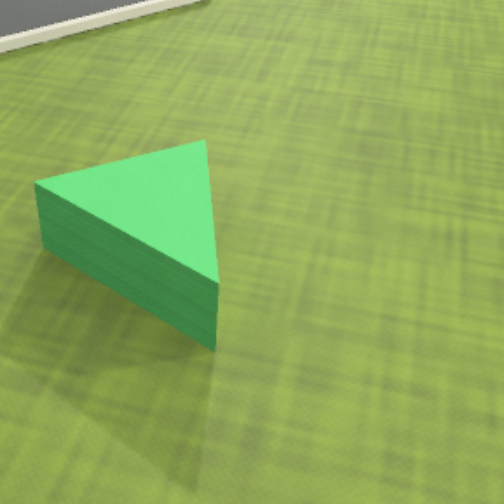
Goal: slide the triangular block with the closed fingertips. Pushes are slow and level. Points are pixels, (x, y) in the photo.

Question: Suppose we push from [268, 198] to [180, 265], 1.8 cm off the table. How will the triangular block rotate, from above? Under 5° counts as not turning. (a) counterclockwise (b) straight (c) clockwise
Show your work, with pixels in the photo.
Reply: In the photo, it goes mostly left.
The center of mass is at [151, 229]. Projected to the push's height, it's at [151, 216].
The push's line passes below the center of mass.
Pushing left, below the center of mass, turns it clockwise.
Answer: c
